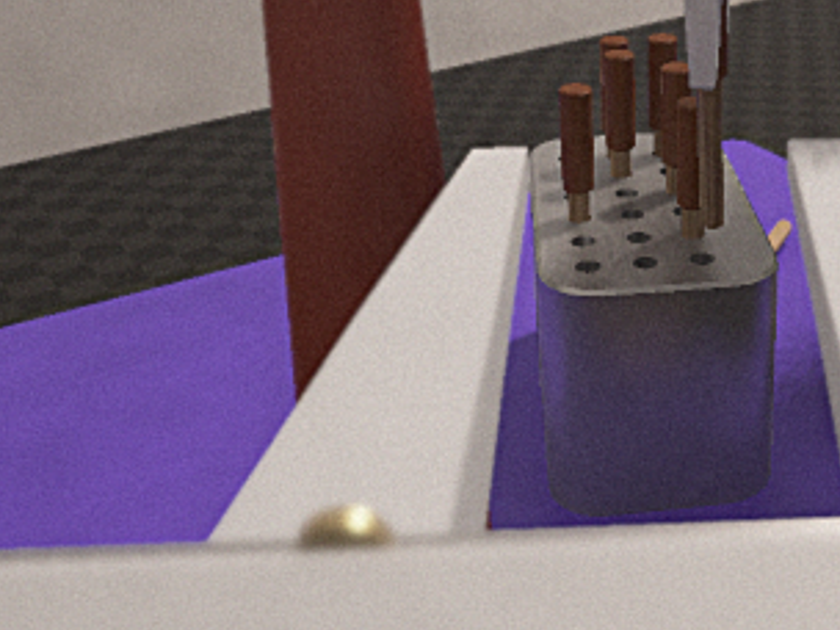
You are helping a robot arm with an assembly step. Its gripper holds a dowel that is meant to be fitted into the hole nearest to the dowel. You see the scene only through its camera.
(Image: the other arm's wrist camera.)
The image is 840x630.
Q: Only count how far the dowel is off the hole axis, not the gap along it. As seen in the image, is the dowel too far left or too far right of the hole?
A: Too far right

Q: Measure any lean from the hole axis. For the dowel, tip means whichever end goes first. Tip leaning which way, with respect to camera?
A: Away from the camera.

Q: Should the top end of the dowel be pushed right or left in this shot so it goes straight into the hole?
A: Right.

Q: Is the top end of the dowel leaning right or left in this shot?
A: Left.

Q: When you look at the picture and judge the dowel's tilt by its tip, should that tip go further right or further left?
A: The tip should go further left.
